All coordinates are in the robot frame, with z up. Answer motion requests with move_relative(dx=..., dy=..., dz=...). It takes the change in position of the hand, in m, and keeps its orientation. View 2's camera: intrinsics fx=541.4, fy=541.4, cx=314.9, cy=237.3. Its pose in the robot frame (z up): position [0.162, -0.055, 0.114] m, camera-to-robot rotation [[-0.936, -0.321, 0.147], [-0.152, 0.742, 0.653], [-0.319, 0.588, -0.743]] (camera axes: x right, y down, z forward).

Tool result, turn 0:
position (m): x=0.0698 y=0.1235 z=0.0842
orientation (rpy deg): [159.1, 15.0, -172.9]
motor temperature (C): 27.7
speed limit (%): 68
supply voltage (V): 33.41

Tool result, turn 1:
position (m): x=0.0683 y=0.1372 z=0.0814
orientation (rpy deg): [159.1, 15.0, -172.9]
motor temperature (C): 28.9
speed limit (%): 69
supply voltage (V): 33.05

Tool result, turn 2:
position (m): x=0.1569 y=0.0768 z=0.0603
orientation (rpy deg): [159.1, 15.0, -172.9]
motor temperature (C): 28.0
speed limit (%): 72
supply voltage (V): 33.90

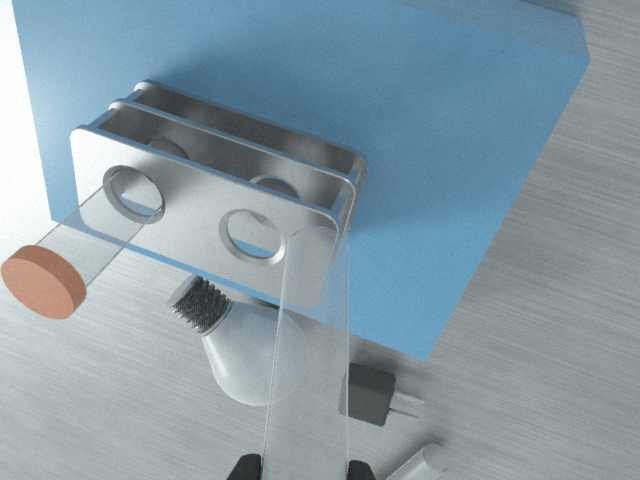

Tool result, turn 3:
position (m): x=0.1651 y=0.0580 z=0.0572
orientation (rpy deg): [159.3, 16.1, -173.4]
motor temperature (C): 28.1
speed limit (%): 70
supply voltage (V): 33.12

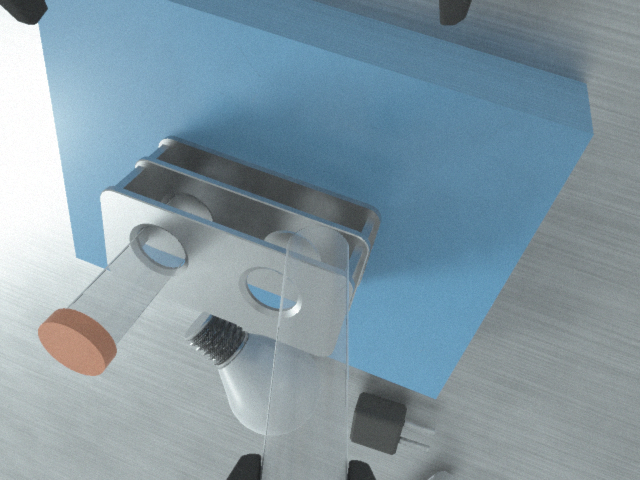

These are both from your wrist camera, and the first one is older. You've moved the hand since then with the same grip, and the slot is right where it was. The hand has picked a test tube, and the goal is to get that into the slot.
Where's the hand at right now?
x=0.1651 y=0.0580 z=0.0572
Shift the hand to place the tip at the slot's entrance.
move_relative(dx=0.0138, dy=0.0313, dz=-0.0037)
